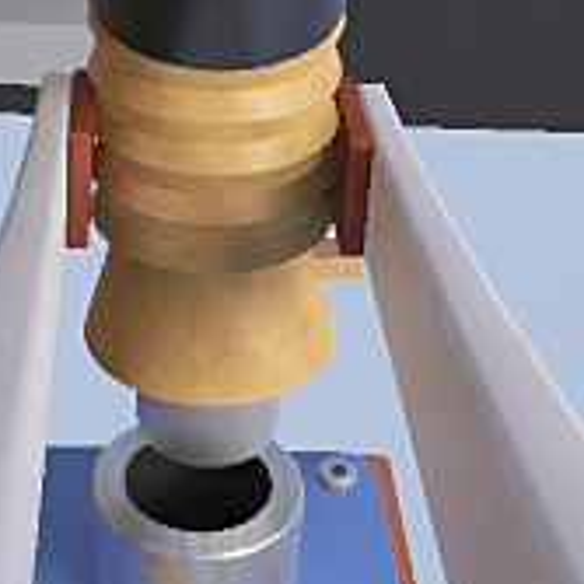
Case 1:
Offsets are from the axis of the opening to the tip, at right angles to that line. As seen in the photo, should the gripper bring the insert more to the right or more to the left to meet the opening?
It should bring it more to the left.
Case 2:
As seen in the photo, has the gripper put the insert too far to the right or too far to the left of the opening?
It has put it too far to the right.
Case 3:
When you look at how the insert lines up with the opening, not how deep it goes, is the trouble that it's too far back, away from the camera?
Yes
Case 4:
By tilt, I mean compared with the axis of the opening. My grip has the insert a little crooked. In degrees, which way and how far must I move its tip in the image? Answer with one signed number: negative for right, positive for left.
2°
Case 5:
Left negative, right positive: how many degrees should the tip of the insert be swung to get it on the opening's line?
-2°
